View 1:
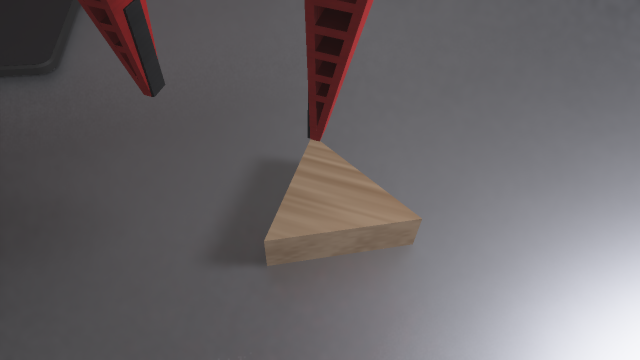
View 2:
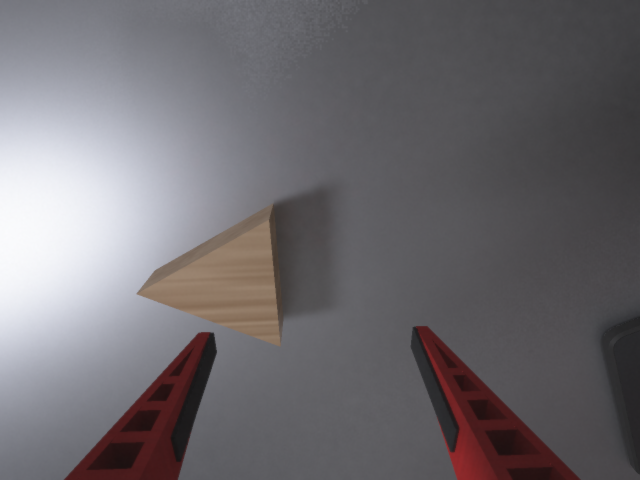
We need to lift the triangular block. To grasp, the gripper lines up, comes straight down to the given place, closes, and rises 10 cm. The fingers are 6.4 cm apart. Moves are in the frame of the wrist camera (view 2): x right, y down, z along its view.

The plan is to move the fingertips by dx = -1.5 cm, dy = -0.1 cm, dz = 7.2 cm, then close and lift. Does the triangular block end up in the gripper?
No.

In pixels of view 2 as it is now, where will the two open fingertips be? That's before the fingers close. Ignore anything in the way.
(226, 301) and (349, 298)
